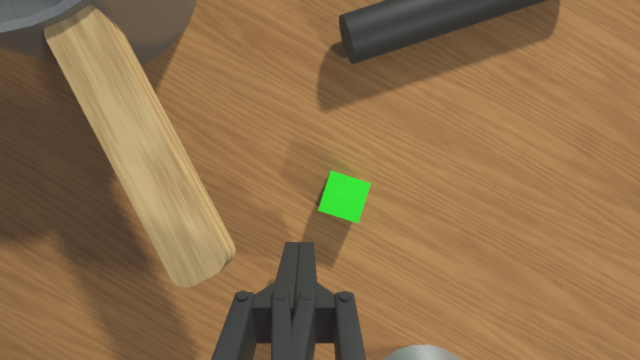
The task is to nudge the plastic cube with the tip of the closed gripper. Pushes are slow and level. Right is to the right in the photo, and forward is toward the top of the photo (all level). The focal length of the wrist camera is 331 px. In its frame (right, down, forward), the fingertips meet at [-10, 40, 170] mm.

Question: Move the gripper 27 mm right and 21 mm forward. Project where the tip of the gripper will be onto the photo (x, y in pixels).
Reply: [351, 216]

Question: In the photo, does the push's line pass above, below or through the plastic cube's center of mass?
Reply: Below it

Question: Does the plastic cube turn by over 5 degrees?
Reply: Yes.

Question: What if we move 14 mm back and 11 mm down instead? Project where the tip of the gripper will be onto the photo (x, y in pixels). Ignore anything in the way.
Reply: [301, 280]
